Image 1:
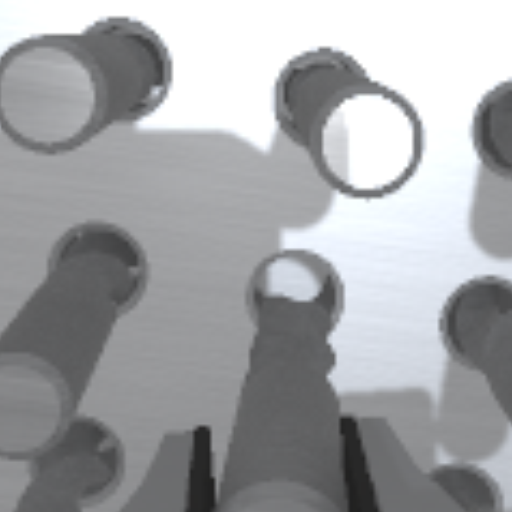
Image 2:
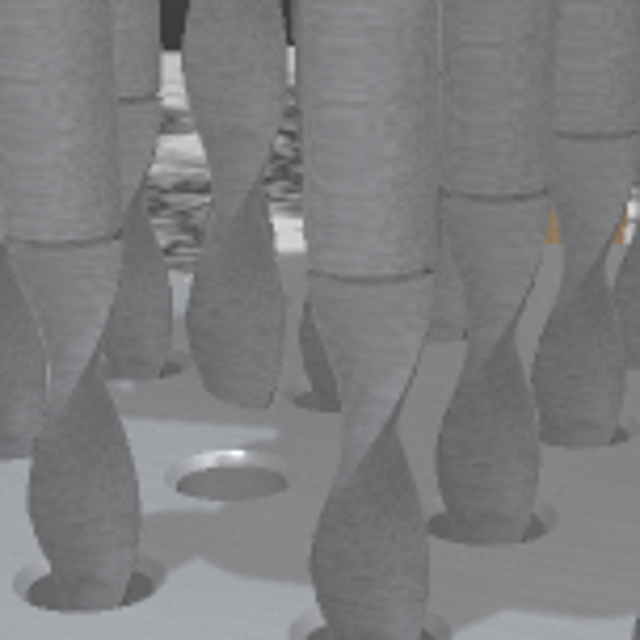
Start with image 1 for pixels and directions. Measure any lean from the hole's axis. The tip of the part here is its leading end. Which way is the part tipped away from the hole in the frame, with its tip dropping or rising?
dropping
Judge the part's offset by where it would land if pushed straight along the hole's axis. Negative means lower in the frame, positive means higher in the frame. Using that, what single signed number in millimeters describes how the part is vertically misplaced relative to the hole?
-1.5 mm
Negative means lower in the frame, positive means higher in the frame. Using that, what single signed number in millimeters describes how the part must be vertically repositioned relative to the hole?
+1.5 mm
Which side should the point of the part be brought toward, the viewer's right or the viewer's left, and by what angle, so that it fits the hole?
The viewer's left, 2.4°
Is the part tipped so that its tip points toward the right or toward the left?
Its tip points toward the right.
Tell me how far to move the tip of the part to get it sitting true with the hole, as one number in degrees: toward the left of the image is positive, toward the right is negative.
2.4°
